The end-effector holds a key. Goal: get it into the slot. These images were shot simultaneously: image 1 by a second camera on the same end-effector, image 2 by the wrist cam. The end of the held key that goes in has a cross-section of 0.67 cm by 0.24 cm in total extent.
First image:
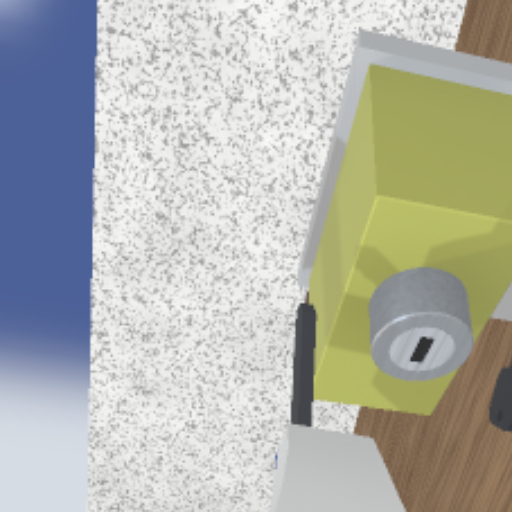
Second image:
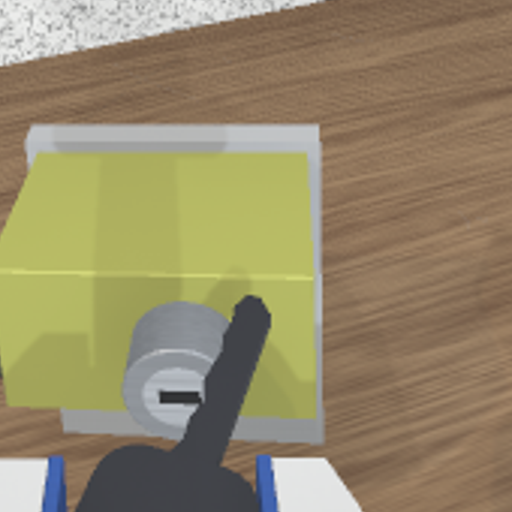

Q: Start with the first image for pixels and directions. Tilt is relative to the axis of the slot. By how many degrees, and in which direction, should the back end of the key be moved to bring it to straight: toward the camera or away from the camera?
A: 14°, toward the camera
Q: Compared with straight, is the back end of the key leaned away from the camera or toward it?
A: Away from the camera
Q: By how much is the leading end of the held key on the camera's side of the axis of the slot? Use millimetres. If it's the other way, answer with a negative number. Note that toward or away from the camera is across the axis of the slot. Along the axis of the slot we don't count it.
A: 21
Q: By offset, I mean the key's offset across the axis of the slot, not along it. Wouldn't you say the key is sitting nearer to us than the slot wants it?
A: Yes
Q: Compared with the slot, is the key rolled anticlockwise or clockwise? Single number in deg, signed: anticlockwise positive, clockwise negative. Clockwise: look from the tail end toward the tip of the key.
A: -3
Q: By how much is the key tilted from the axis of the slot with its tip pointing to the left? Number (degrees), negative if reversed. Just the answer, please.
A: -3
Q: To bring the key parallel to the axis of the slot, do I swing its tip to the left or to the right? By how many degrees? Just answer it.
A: 3 degrees left
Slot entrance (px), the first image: [421, 349]
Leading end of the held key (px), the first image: [305, 306]
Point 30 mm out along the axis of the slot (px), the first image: [433, 479]
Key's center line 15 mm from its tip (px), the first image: [301, 387]
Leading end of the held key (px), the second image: [253, 302]
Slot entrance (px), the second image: [179, 397]
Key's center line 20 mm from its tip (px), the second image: [214, 402]
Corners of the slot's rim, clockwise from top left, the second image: [158, 390], [200, 391], [201, 405], [159, 403]
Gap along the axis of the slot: 7 mm
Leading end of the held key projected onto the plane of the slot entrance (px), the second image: [254, 271]
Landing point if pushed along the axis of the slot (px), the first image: [305, 276]
